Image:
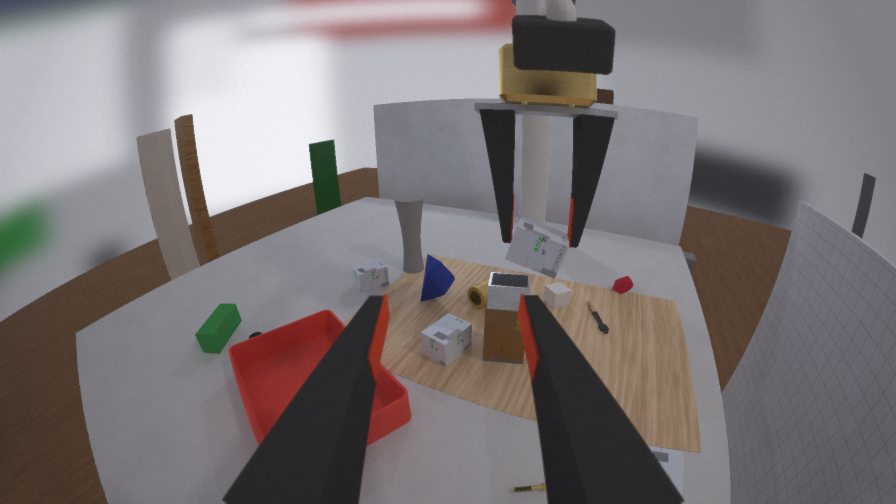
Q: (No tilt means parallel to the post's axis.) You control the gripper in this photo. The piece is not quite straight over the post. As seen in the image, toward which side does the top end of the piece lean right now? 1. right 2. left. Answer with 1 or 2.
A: 1

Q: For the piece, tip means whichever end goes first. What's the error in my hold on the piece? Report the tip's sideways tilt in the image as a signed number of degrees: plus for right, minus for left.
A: -16°

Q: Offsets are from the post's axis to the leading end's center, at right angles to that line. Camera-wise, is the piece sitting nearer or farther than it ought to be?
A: nearer

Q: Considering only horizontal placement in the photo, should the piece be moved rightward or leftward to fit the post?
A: It should be moved leftward.

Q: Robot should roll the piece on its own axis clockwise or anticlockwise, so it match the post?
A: anticlockwise

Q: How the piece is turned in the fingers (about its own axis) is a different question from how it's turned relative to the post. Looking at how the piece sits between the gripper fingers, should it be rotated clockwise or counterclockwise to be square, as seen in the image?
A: Counterclockwise

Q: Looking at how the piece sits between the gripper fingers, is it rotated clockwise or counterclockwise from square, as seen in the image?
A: Clockwise

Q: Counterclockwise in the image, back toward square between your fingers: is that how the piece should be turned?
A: Yes
